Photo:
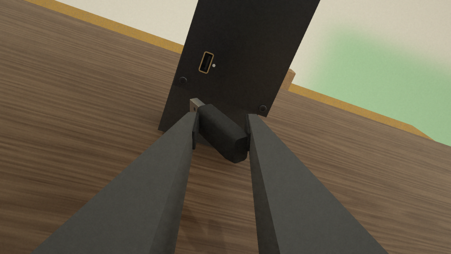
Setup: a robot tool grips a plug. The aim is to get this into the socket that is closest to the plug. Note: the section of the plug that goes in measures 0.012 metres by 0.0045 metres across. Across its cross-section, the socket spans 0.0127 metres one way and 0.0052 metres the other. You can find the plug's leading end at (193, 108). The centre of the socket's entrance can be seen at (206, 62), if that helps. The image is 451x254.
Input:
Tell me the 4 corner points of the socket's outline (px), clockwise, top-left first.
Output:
(205, 52), (213, 54), (206, 72), (199, 70)
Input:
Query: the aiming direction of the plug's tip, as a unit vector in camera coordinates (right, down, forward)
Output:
[-0.55, -0.46, 0.70]
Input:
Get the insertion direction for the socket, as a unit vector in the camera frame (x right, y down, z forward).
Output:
[-0.01, -0.41, 0.91]
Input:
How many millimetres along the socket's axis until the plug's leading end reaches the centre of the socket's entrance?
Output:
Unclear when looking along the axis: about 43 to 65 mm. A look from the side would help.
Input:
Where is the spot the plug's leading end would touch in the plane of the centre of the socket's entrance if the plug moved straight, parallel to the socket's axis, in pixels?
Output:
(198, 84)
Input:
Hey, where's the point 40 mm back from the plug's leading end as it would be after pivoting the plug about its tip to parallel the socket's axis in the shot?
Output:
(185, 141)
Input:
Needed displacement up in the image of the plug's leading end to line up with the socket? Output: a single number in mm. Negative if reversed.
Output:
14.7
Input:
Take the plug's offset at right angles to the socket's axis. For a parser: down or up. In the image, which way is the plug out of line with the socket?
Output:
down
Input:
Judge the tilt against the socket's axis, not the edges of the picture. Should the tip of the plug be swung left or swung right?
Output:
It should be swung right.
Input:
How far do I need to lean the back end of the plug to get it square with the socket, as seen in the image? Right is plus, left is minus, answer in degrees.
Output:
-32°
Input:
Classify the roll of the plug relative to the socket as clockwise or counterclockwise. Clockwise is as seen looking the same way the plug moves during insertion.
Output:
counterclockwise
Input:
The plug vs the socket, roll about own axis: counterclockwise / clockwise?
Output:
counterclockwise
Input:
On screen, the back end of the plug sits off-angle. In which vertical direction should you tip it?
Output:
Up
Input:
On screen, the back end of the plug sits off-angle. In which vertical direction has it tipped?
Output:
Down
